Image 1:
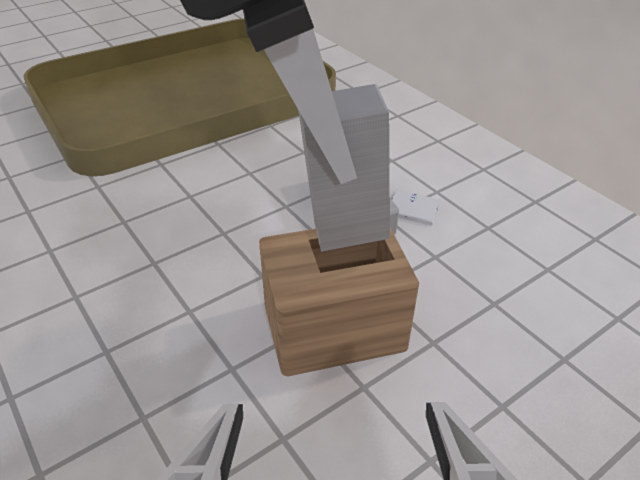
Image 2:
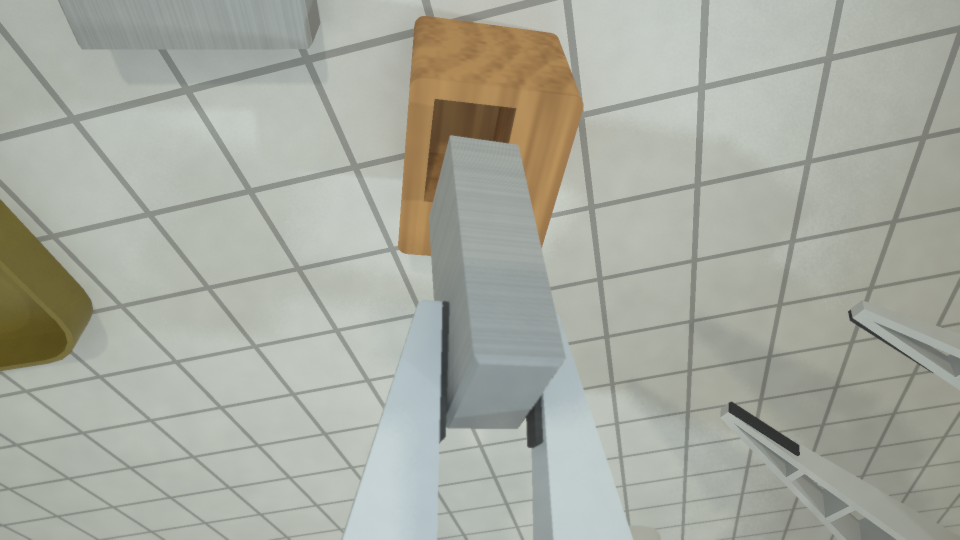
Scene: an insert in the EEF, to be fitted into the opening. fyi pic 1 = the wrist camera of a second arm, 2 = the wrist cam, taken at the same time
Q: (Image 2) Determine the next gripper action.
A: Swing the insert's rear end 2° left and 7° toward the camera, pivoting on its tip. Roll it 5° counterclockwise, as seen from its rear end. Then push it straight in.
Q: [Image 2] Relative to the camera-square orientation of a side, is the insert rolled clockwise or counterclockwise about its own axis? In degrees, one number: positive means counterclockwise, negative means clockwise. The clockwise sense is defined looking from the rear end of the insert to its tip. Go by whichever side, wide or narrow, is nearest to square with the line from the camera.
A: -19
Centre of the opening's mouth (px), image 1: (350, 249)
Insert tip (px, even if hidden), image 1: (351, 232)
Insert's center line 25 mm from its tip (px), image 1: (348, 188)
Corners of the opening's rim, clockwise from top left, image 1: (308, 239), (378, 228), (394, 259), (320, 273)
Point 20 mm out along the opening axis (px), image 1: (352, 214)
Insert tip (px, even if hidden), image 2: (470, 180)
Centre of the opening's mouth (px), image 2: (467, 157)
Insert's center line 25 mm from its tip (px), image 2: (480, 250)
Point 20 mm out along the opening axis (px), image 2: (470, 200)
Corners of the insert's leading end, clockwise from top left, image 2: (453, 136), (511, 145), (485, 218), (433, 212)
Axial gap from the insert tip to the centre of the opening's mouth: 10.8 mm
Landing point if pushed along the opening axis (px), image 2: (469, 158)
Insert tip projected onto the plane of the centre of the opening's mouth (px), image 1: (350, 250)
